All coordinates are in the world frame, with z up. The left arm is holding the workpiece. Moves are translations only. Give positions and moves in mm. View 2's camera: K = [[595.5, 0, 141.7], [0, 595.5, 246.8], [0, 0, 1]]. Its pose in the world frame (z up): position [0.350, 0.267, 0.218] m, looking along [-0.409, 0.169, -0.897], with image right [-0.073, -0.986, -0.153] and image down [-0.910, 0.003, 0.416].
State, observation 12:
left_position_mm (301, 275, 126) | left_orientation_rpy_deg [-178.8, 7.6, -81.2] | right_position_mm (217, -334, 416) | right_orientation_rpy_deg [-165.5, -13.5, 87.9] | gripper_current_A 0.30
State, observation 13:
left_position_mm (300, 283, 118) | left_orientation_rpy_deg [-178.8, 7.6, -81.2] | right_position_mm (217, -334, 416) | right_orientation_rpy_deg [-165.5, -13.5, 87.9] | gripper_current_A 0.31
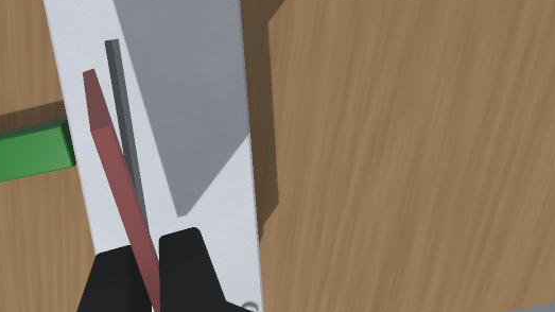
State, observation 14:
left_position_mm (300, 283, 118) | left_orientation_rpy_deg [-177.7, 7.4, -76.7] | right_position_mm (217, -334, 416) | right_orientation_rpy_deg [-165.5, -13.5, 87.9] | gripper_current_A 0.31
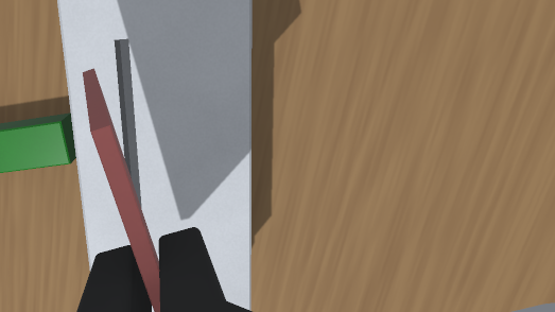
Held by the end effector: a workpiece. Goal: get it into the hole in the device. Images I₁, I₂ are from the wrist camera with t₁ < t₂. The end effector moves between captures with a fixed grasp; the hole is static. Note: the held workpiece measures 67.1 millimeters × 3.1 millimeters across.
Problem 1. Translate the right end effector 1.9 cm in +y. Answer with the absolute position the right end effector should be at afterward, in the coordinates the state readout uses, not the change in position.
(217, -315, 416)
